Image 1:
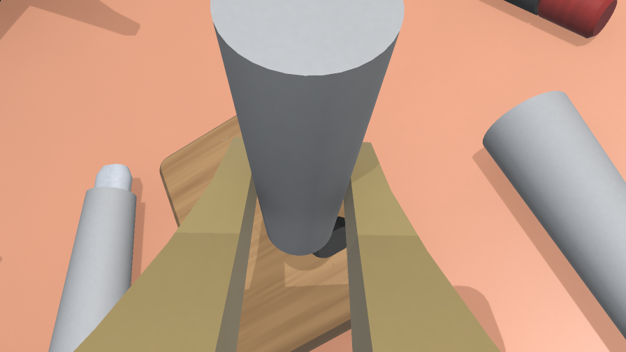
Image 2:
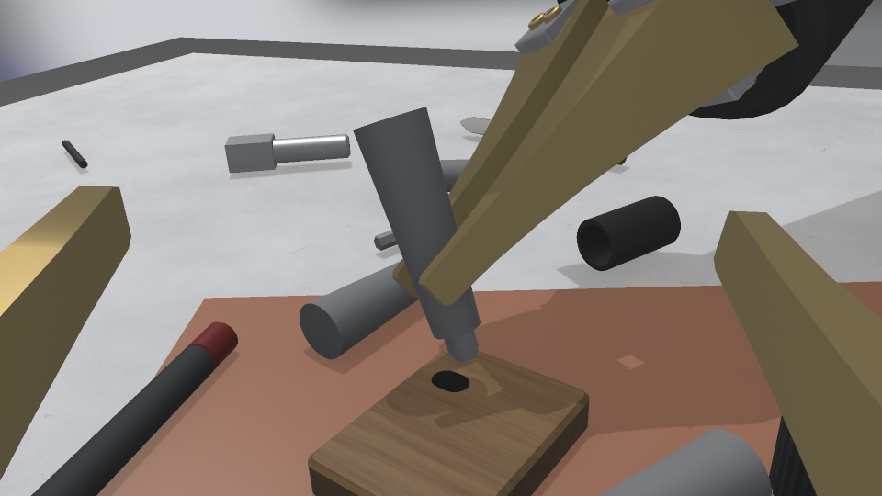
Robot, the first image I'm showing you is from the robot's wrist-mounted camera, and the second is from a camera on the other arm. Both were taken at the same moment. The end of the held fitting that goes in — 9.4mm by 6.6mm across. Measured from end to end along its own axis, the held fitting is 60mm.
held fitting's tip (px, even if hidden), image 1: x=298, y=240
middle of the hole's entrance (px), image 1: x=330, y=237
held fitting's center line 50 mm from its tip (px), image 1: x=305, y=71
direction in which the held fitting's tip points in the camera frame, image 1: [-0.04, 0.48, 0.88]
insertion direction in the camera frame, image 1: [0.32, 0.36, 0.88]
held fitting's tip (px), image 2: x=466, y=357
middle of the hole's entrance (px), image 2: x=450, y=381
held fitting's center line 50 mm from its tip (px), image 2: x=403, y=160
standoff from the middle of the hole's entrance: 8.6 mm
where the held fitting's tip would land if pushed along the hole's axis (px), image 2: x=466, y=385
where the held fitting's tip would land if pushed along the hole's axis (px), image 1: x=312, y=250

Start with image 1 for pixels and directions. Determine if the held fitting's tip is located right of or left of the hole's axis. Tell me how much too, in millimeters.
left, 3.8 mm

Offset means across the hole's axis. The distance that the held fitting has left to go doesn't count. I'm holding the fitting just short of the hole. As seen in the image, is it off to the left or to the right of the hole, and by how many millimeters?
To the left, 3.8 mm

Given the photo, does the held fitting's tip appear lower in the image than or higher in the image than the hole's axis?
lower

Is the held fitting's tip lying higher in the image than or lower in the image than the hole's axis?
lower

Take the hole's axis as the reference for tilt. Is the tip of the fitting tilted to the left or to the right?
The tip is tilted to the left.

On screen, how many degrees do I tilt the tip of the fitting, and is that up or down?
6°, up

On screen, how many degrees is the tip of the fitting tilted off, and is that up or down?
6°, down

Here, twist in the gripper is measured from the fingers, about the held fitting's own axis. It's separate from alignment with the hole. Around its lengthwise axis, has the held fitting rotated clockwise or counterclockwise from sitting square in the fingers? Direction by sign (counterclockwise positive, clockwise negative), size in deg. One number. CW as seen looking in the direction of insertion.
0

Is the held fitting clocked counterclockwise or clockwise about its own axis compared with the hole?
clockwise

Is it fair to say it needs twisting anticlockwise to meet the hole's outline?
Yes

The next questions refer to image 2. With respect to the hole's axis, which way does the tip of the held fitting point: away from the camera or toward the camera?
toward

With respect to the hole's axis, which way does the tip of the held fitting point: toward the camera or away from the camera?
toward
